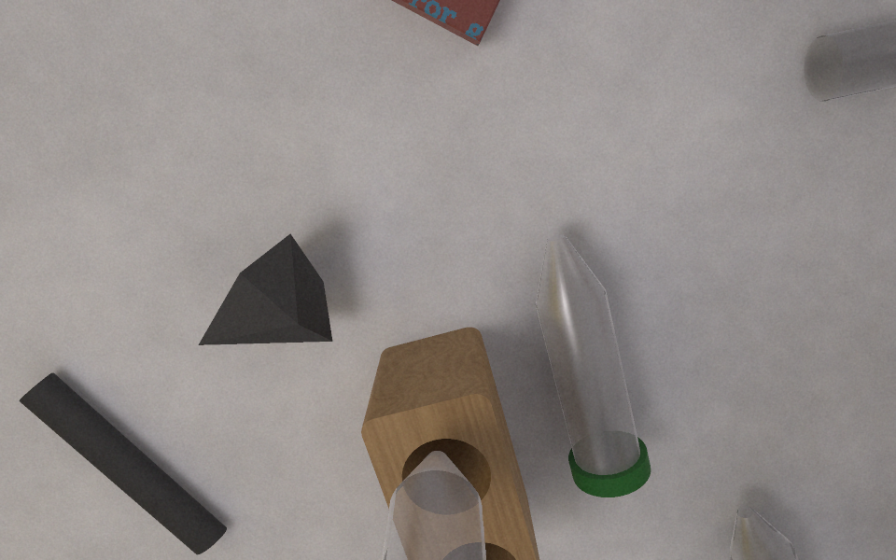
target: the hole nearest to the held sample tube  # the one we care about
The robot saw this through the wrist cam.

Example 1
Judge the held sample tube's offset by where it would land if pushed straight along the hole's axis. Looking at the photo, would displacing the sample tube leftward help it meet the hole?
No
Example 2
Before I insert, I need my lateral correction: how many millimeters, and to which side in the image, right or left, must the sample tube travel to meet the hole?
3 mm, right
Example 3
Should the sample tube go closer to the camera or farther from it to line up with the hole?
Farther
